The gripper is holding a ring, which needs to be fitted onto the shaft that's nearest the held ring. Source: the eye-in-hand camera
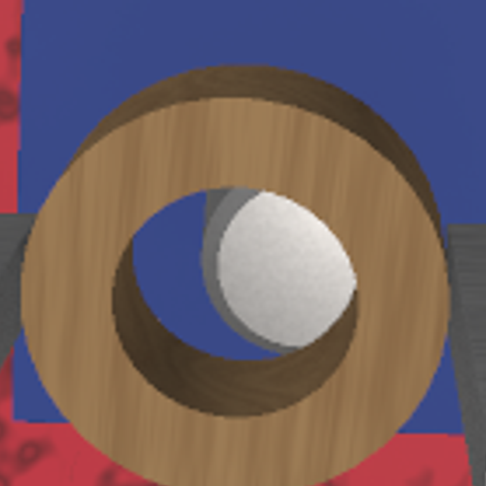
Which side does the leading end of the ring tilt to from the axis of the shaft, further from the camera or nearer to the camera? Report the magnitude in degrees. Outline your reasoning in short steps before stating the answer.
Leading end at [246, 254]
10 mm back along its center line: [239, 287]
If it were straight, that would be at [246, 285]
The difference has a component of 0.9 px further from the camera
At about 8.46 px/mm, that's 0.9 / 8.46 = 0.1 mm
Its tail end leans asin(0.1 / 10) = 1° that way, so its leading end points nearer to the camera
Answer: Nearer, 1 degree
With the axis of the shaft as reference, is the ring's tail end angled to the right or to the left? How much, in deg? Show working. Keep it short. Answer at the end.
Leading end at [246, 254]
10 mm back along its center line: [239, 287]
If it were straight, that would be at [246, 285]
The difference has a component of 7.3 px to the left
At about 9.03 px/mm, that's 7.3 / 9.03 = 0.8 mm
Its tail end leans asin(0.8 / 10) = 5° that way, so its leading end points to the right
Answer: Left, 5 degrees
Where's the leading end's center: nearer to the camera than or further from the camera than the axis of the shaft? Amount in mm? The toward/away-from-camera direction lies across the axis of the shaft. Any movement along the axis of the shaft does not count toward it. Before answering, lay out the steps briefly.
Leading end at [246, 254], shaft at [306, 264]
Gap along the axis ≈ 2.9 mm
Pushed straight on, it lands at [246, 246]
Its miss has a component of 21.9 px nearer to the camera
Scale that way ≈ 7.92 px/mm
Offset = 21.9 / 7.92 = 2.8 mm
Answer: Nearer, 2.8 mm
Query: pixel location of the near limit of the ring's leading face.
[235, 63]
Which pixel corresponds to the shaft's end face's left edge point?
[218, 270]
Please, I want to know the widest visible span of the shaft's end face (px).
177 px
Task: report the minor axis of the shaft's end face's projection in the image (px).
165 px
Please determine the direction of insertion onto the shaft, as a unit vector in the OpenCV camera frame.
[-0.09, -0.23, 0.97]
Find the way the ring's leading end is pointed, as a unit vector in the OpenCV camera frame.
[-0.01, -0.24, 0.97]
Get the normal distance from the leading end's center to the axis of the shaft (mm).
7.6 mm
